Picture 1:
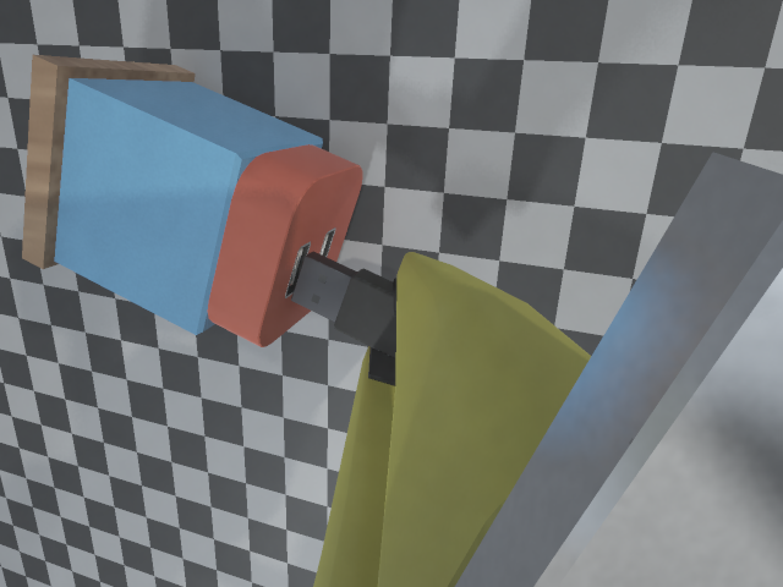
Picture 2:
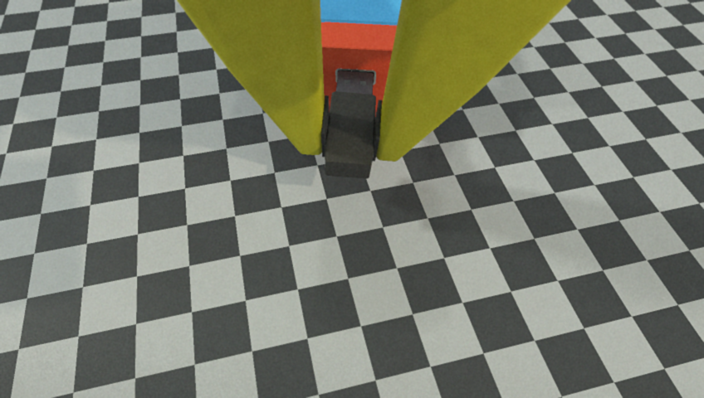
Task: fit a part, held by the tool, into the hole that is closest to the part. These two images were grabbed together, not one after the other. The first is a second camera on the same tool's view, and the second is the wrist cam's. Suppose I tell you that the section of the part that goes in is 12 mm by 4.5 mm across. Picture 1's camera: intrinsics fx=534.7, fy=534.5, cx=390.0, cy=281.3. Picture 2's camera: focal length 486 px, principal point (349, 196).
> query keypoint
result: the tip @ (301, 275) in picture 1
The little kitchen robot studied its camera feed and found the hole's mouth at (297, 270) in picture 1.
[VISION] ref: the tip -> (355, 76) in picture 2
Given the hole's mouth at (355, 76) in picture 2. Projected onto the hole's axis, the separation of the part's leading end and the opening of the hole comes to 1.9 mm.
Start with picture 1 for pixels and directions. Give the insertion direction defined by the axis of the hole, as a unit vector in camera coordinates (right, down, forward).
[-0.89, -0.42, 0.16]

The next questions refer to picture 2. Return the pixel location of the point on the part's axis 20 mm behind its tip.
(352, 117)

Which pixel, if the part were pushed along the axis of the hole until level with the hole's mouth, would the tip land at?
(355, 73)

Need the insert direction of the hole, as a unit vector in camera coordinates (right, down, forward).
[0.06, -0.80, 0.60]

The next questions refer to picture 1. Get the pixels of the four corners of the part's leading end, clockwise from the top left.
(304, 255), (313, 250), (298, 294), (290, 300)

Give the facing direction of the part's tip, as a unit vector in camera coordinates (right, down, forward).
[-0.89, -0.42, 0.16]

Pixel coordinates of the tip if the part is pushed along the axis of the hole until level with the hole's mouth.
(294, 272)

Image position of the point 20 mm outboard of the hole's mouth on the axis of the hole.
(373, 306)

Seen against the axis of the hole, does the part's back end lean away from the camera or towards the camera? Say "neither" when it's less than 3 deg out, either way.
neither

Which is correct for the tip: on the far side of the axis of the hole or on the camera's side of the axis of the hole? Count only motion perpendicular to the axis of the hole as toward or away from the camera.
Camera's side

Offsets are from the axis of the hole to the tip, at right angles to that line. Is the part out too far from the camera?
No

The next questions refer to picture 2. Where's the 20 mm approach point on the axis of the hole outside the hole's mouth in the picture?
(352, 117)
